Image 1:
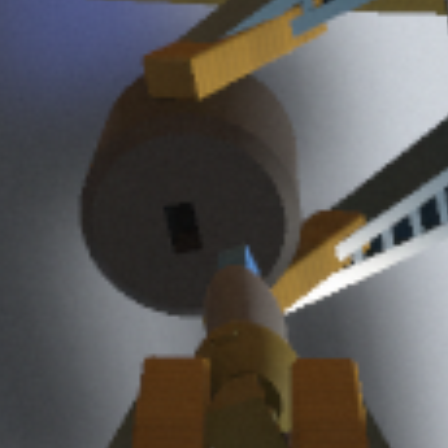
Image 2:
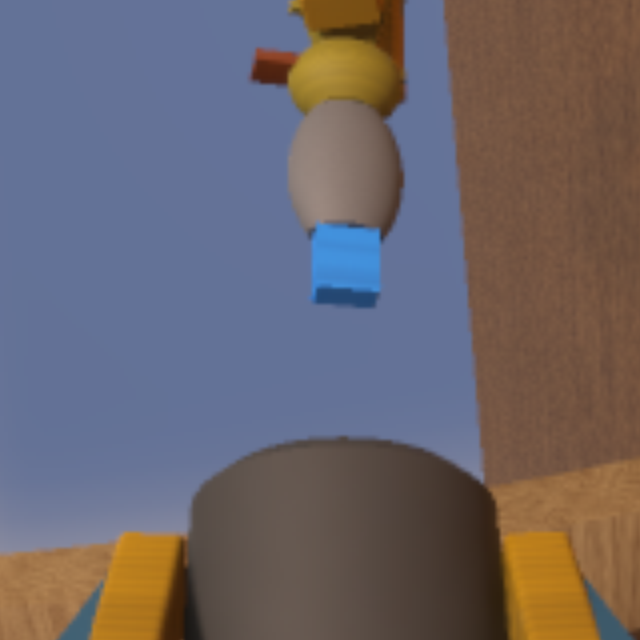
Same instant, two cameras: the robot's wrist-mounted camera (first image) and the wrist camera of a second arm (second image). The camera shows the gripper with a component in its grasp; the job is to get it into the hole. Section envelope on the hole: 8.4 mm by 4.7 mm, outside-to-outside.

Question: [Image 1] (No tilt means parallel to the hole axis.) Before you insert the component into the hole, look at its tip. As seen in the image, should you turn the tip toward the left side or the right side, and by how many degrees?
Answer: The right side, 1.9 degrees

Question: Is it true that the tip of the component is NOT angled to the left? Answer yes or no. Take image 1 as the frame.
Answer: no

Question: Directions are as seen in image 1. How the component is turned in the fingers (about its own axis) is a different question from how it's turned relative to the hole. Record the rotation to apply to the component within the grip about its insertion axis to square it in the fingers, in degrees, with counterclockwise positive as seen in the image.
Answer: -22.2°

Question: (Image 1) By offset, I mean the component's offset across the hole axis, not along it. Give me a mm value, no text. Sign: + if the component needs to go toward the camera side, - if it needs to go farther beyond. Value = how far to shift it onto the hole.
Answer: -3.8

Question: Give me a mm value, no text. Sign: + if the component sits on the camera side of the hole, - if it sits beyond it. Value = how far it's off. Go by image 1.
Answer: 3.8

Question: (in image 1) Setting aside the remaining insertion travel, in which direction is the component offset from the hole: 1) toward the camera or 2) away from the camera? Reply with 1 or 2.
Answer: 1

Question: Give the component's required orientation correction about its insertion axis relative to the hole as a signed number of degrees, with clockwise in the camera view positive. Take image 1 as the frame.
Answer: 10.4°

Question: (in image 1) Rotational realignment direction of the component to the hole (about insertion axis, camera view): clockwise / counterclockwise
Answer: clockwise

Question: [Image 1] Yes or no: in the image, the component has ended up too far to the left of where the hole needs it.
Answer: No

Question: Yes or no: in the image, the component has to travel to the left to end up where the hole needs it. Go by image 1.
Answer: Yes
